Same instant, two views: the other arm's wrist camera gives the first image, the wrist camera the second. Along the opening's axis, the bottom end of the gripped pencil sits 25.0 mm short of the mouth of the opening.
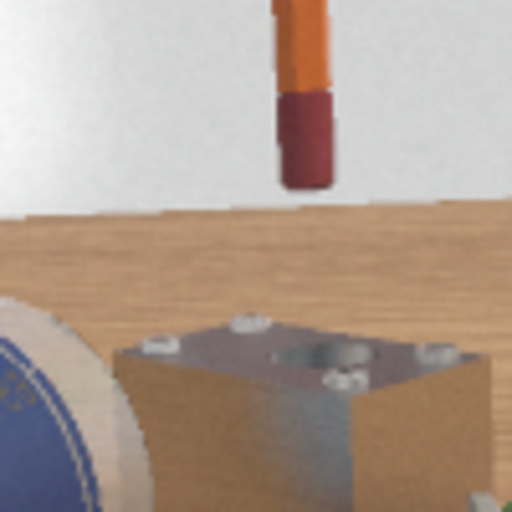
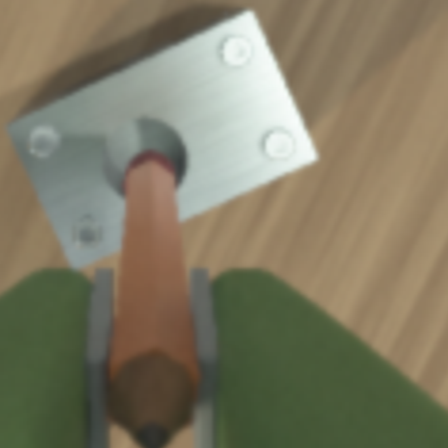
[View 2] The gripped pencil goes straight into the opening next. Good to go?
Yes. It's lined up and straight, so slide it straight in.
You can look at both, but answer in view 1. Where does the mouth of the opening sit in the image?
(324, 355)
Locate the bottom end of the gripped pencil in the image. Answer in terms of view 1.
(308, 188)
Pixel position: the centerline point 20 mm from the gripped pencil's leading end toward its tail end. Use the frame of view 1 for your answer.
(302, 50)
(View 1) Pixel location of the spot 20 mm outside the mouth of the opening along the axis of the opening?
(318, 222)
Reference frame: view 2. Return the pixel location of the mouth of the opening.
(144, 161)
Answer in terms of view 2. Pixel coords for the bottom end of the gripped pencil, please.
(149, 173)
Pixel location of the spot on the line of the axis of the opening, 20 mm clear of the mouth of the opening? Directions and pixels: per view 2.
(144, 176)
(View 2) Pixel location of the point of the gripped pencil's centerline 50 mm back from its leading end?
(150, 224)
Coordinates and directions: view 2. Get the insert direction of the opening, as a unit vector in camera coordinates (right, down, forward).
[0.00, -0.14, 0.99]
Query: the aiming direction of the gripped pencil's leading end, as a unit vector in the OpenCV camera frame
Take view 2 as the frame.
[0.00, -0.14, 0.99]
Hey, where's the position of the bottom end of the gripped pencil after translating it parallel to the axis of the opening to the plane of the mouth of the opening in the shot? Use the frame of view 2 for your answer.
(150, 155)
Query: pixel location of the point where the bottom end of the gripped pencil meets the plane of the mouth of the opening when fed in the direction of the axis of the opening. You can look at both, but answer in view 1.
(315, 355)
